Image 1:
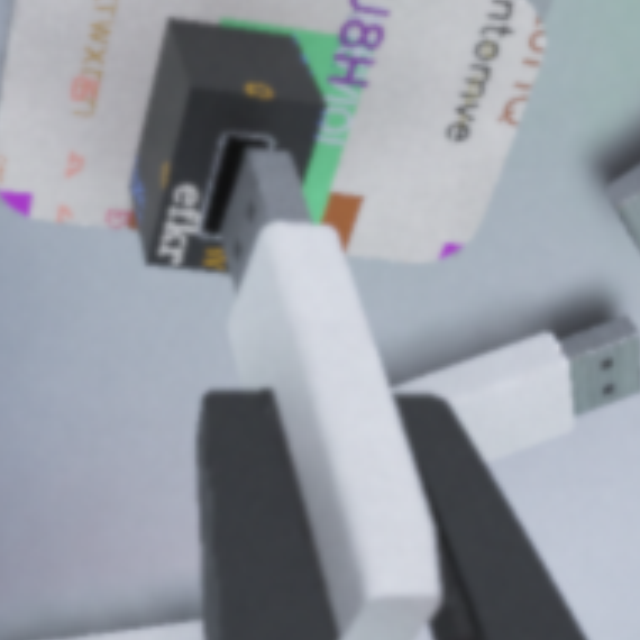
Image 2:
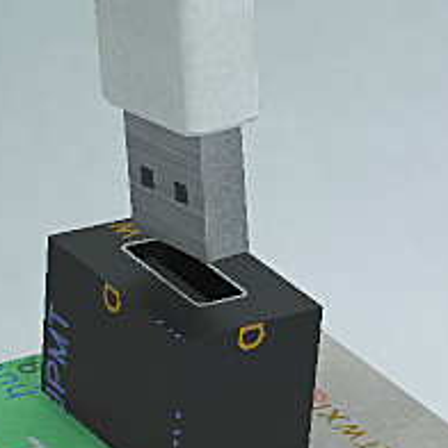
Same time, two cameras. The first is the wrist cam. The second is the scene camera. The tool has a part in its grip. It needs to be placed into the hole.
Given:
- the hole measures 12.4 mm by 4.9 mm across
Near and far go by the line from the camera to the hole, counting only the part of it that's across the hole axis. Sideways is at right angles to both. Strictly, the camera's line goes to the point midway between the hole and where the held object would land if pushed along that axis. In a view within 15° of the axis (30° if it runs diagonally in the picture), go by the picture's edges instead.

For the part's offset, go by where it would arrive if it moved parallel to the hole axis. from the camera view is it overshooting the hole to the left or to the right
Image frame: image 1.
to the right
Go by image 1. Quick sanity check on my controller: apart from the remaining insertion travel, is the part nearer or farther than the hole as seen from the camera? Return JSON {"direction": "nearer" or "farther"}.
{"direction": "nearer"}
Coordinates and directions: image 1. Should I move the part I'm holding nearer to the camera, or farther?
I should move it farther.
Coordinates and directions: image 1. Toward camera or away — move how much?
1.2 mm away from the camera.
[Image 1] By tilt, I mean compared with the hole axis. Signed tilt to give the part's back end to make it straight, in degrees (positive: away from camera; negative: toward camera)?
-9°
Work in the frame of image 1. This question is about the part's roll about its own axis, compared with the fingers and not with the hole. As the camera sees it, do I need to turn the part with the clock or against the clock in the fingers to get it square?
against
